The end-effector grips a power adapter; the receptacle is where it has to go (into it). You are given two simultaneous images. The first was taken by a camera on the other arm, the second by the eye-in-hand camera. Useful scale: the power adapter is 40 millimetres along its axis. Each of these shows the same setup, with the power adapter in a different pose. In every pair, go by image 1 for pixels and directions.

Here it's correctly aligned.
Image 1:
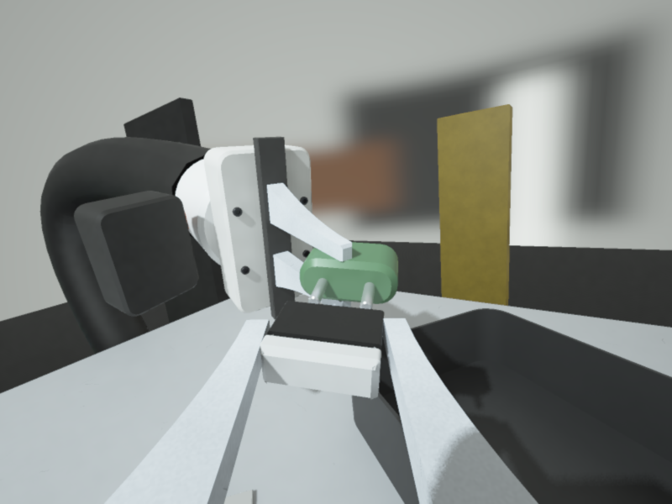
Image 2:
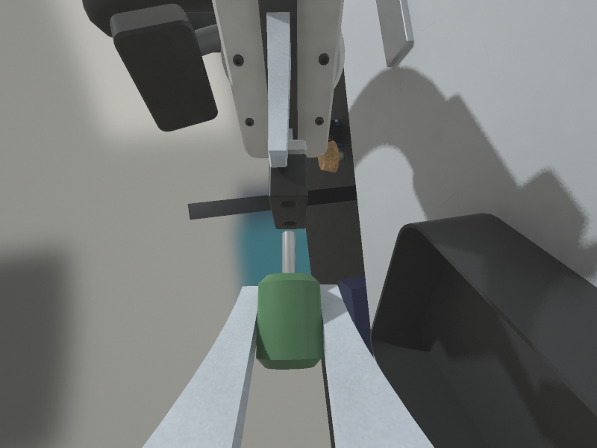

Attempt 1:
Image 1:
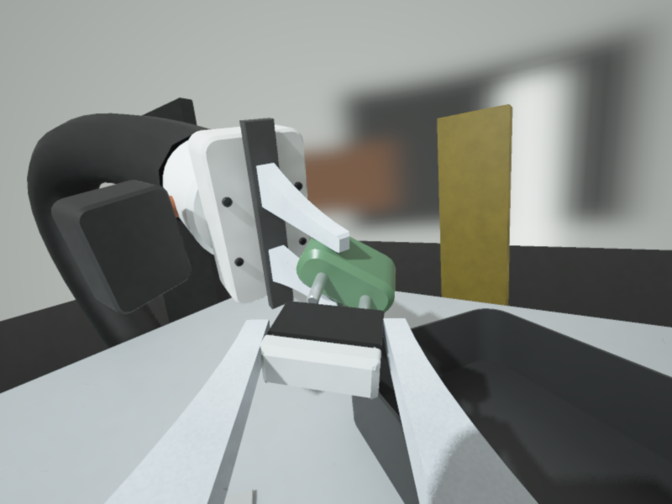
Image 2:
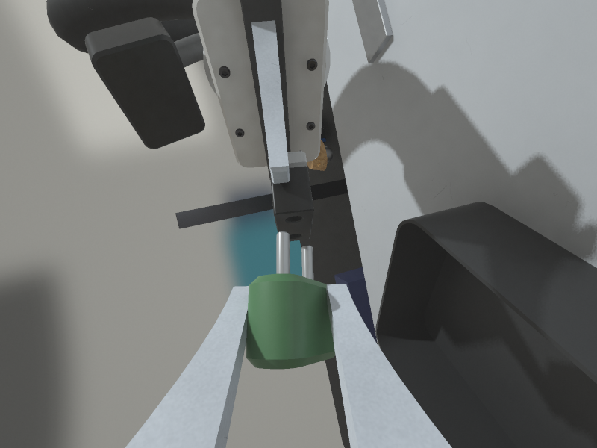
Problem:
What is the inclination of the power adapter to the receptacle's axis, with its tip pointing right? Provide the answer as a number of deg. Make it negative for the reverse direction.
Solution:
1.9
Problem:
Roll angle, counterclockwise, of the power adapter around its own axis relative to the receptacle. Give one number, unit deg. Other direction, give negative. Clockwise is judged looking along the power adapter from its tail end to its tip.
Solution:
27.3
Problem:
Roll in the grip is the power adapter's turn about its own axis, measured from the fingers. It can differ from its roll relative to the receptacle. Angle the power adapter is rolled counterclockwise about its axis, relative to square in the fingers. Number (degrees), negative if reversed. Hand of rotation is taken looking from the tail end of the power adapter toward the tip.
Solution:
27.3
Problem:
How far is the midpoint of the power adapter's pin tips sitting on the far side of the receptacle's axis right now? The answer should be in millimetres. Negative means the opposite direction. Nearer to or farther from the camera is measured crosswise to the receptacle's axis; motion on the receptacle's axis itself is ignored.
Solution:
-0.1
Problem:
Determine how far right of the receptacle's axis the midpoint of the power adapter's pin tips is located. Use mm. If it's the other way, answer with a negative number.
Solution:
0.1
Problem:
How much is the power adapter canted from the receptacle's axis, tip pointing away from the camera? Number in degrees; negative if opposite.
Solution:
5.4
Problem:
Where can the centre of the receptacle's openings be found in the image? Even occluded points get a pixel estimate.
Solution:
x=334, y=321
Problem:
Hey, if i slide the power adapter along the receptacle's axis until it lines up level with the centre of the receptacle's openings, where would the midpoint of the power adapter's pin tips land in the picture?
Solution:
x=334, y=321
